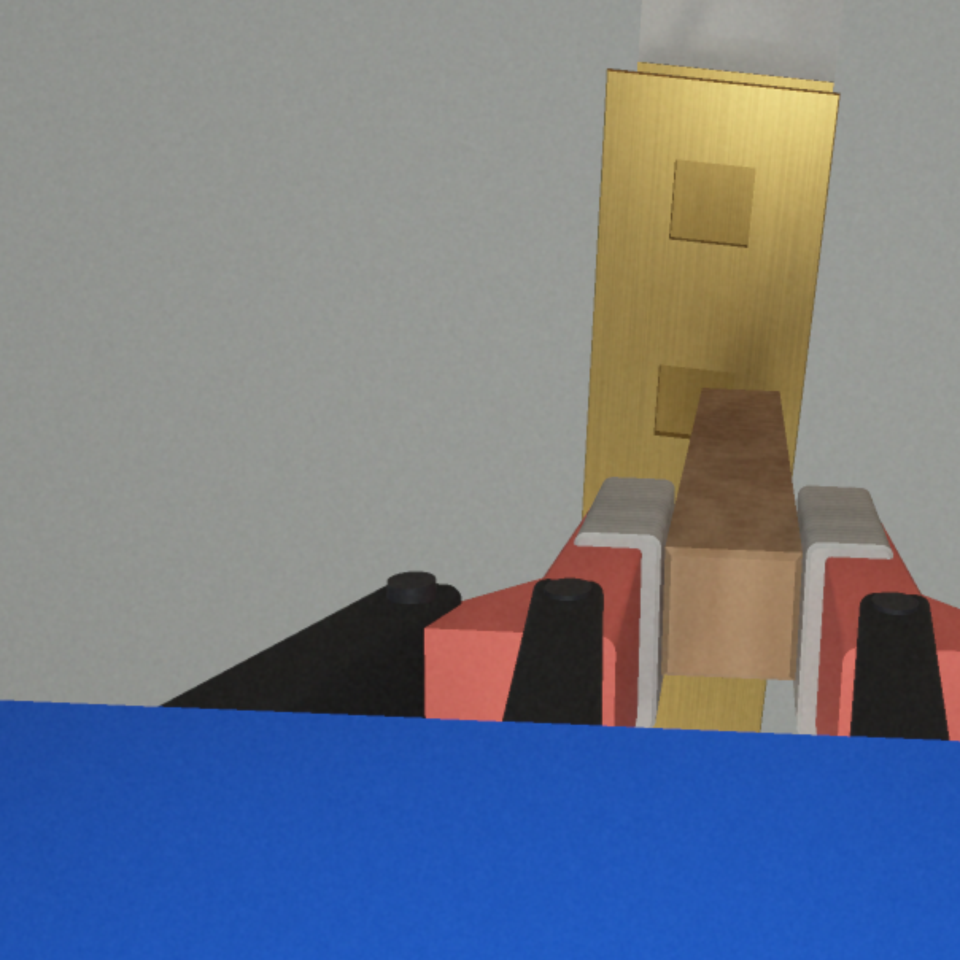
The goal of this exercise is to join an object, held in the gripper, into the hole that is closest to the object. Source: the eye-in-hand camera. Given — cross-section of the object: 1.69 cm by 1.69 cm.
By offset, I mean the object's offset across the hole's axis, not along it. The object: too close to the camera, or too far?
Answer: Too close

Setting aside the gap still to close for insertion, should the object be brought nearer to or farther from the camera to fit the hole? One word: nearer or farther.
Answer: farther

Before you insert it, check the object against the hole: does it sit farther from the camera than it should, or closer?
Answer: Closer

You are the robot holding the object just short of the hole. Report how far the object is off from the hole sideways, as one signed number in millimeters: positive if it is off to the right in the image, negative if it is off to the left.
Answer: +11.1 mm

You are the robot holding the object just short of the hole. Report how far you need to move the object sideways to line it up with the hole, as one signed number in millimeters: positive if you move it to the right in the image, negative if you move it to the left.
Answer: -11.1 mm

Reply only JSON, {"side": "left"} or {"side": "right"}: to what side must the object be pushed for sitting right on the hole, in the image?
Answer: {"side": "left"}

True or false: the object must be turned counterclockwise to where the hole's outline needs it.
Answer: False

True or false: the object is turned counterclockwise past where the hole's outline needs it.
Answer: True

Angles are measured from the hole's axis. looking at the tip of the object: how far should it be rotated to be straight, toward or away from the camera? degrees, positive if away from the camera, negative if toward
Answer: -8°
